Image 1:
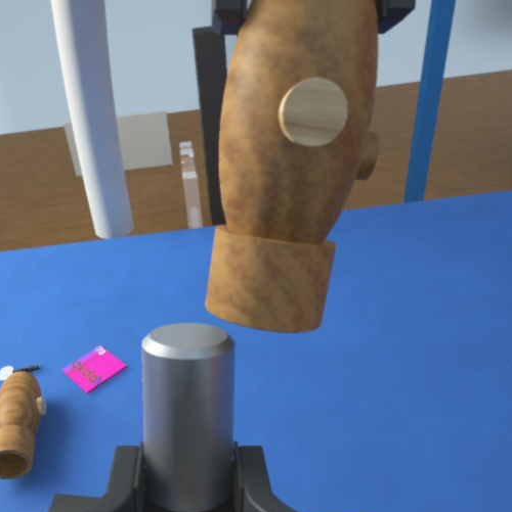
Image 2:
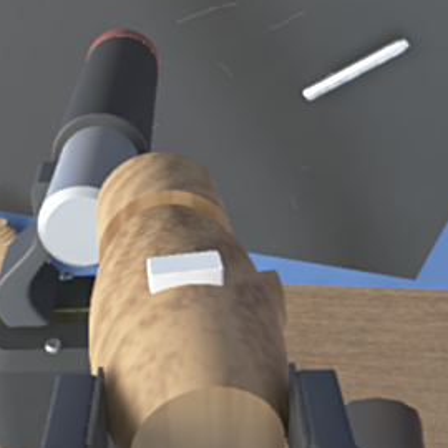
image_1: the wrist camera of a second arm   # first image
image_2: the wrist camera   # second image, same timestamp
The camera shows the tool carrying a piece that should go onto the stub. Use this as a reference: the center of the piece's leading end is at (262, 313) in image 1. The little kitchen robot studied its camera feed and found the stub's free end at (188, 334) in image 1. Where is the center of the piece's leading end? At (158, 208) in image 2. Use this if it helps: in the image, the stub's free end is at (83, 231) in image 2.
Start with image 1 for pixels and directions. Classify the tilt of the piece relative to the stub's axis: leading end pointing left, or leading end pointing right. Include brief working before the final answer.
Leading end at (262, 313)
50 mm back along its center line: (293, 123)
If it were straight, that would be at (268, 122)
The difference has a component of 25.3 px right
At about 4.03 px/mm, that's 25.3 / 4.03 = 6.3 mm
Its tail end leans asin(6.3 / 50) = 7° that way, so its leading end points left
Final answer: Left
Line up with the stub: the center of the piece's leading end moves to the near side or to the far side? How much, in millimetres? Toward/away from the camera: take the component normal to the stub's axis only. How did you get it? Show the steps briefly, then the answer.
Image 1: leading end at (262, 313), stub at (188, 334)
Image 2: leading end at (158, 208), stub at (83, 231)
Let g be the gap along the axis, d the offset away from image 1's camera, and s the offset to the right in image 1
s ≈ 19.5 mm
In image 1 it looks 5.6 mm out along the axis: 0.95 g + 0.32 d - 0.03 s = 5.6
In image 2 it looks -9.6 mm out along the axis: 0.5 g - 0.85 d - 0.17 s = -9.6
Solving: g = 3.4 mm, d = 9.4 mm
Final answer: Near side, 9.4 mm
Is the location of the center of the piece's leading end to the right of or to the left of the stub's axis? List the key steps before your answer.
Leading end at (262, 313), stub at (188, 334)
Gap along the axis ≈ 3.3 mm
Pushed straight on, it lands at (261, 325)
Its miss has a component of 73.3 px right
Scale that way ≈ 3.77 px/mm
Offset = 73.3 / 3.77 = 19.4 mm
Final answer: Right
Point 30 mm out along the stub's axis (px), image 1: (188, 218)
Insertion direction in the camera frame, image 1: [0.00, 0.98, 0.21]
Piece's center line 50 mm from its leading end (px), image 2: (183, 327)
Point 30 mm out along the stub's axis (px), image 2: (67, 297)
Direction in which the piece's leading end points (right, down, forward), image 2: [-0.14, -0.32, 0.94]
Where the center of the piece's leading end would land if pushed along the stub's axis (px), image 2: (159, 202)
